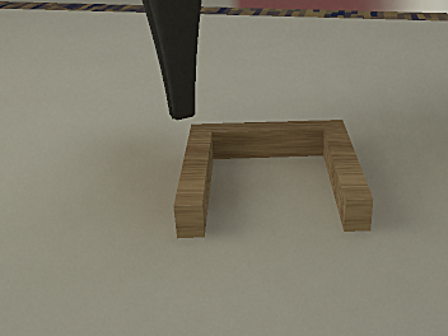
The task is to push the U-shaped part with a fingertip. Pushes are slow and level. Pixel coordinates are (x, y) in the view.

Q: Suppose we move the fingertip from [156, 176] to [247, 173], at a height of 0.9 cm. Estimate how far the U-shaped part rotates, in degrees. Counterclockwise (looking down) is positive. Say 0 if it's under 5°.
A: 11
